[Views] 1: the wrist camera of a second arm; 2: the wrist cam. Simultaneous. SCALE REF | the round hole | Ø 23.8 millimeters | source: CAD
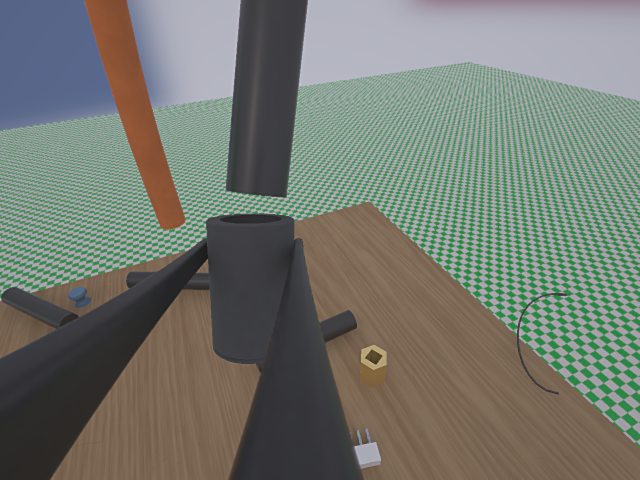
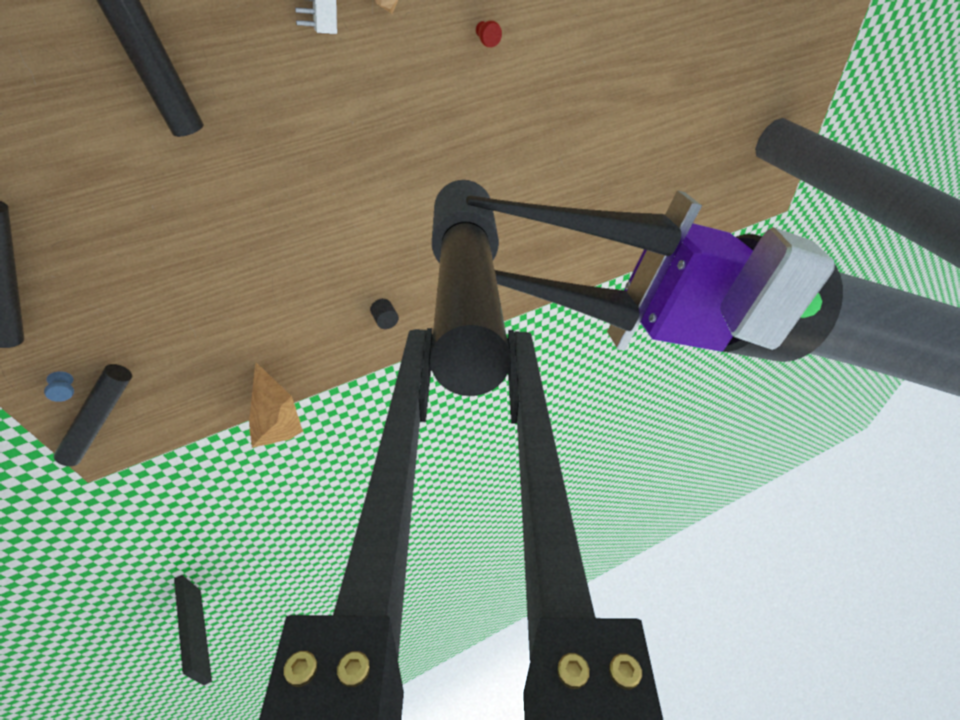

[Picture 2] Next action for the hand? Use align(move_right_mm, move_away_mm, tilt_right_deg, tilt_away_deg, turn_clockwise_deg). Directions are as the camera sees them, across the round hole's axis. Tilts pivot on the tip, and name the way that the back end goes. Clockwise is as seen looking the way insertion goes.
align(-0.1, 2.3, 0, 7, 0)
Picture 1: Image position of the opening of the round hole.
(251, 218)
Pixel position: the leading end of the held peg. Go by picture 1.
(256, 193)
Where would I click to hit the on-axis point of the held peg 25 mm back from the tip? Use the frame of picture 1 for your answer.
(262, 126)
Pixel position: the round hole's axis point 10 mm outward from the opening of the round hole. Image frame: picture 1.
(250, 193)
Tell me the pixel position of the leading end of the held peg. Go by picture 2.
(465, 247)
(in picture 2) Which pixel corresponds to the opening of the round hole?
(465, 244)
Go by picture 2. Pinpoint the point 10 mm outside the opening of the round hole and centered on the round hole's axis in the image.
(465, 252)
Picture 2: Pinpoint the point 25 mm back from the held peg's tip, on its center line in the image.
(466, 263)
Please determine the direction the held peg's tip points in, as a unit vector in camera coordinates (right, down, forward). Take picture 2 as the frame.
[-0.04, -0.46, 0.88]
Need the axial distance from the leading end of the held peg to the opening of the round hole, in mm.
9.8
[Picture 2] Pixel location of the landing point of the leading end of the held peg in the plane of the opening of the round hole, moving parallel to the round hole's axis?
(465, 239)
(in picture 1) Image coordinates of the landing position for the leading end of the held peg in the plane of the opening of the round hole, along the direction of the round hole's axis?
(257, 218)
